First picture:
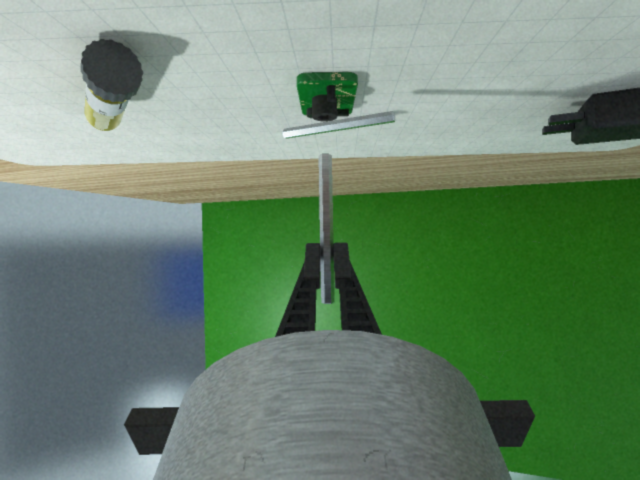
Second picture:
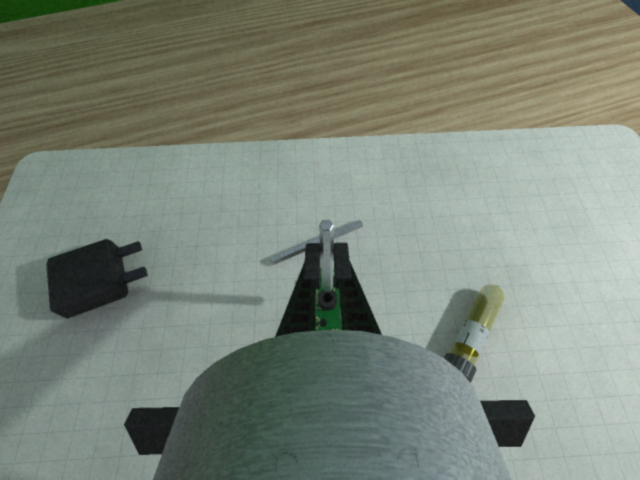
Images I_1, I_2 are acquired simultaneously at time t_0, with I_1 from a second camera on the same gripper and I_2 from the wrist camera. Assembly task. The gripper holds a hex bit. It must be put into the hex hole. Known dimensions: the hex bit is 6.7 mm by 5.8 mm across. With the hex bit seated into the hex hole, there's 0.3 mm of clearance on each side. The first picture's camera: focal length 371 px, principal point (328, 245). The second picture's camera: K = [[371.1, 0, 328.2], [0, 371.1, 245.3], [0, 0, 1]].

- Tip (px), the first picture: (325, 154)
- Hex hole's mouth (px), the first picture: (324, 117)
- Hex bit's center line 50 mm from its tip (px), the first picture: (327, 253)
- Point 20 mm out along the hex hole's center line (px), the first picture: (325, 157)
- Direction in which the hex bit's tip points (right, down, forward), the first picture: [-0.02, -1.00, -0.02]
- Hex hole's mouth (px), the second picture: (327, 297)
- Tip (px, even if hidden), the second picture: (327, 287)
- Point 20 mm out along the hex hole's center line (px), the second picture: (327, 286)
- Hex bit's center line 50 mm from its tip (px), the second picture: (326, 250)
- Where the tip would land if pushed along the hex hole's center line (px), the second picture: (327, 297)
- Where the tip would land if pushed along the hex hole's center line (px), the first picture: (324, 117)

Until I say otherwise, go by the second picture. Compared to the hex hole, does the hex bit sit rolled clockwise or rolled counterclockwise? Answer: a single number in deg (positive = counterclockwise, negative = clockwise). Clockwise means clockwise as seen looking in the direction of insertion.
0

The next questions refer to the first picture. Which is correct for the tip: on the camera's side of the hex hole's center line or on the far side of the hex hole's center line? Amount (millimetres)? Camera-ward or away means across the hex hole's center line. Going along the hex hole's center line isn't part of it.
Far side, 0.1 mm
